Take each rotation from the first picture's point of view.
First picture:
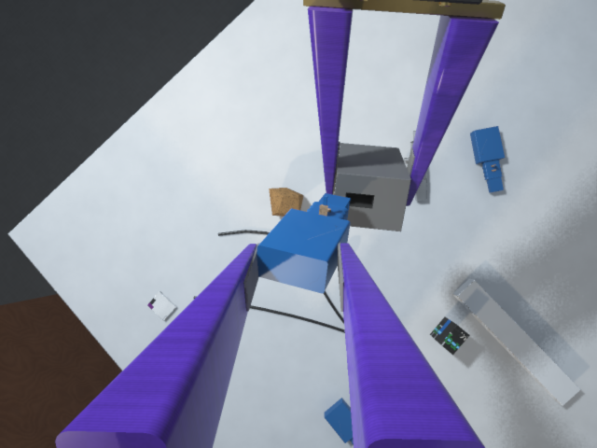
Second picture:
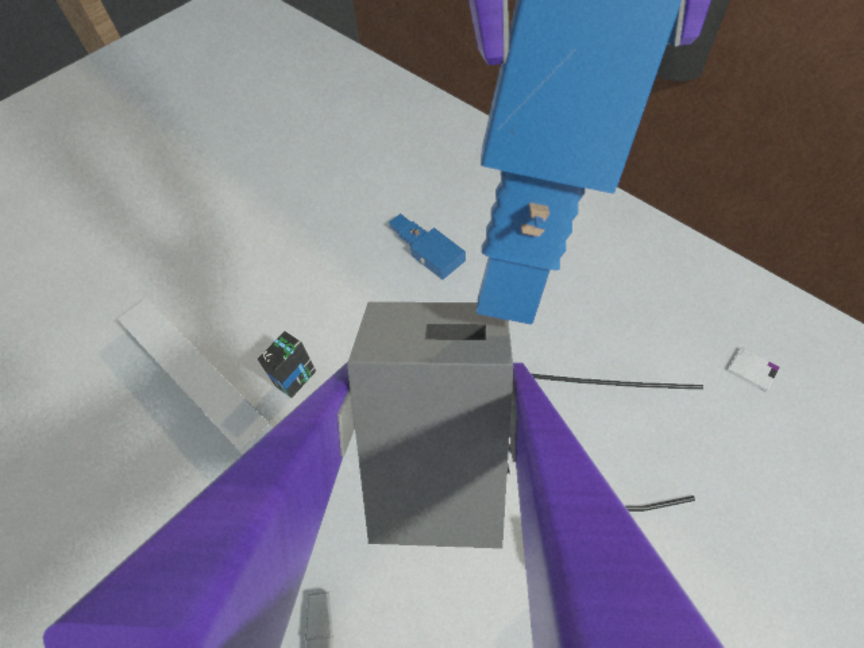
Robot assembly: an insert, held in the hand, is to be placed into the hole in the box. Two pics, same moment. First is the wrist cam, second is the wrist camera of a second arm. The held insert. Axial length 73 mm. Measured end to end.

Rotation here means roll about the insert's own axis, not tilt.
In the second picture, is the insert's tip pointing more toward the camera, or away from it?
Away

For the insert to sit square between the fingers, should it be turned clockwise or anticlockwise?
Anticlockwise
